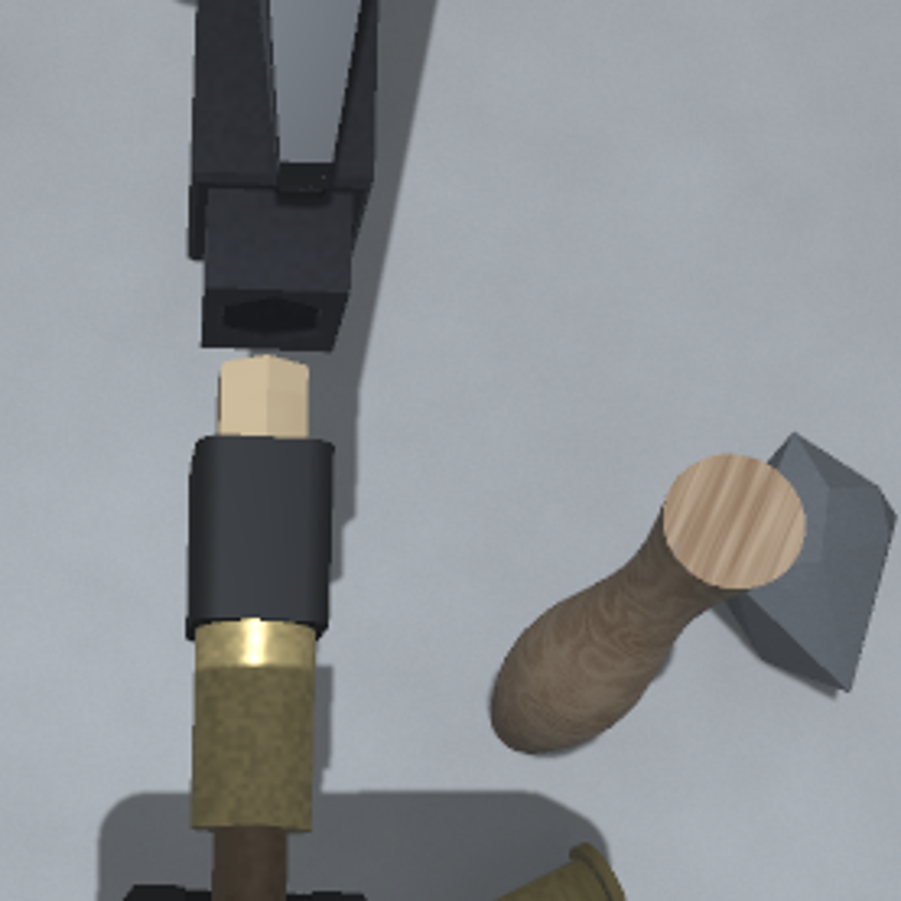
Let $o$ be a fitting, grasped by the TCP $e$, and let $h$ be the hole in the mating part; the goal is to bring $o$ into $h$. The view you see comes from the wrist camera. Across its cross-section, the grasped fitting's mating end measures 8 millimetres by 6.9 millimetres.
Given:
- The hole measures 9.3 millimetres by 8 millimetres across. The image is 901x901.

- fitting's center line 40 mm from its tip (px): (249, 866)
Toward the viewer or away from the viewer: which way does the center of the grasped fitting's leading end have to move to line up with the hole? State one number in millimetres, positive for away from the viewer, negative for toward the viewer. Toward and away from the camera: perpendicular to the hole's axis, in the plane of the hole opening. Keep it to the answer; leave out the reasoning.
2.8
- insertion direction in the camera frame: [0.04, -0.99, 0.11]
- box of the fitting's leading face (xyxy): [218, 354, 307, 387]
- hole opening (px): (271, 321)
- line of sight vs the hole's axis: 68.1 degrees
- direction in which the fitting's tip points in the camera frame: [0.03, -0.99, 0.11]
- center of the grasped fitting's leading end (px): (262, 371)
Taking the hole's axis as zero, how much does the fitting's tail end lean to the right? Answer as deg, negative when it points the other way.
0.3
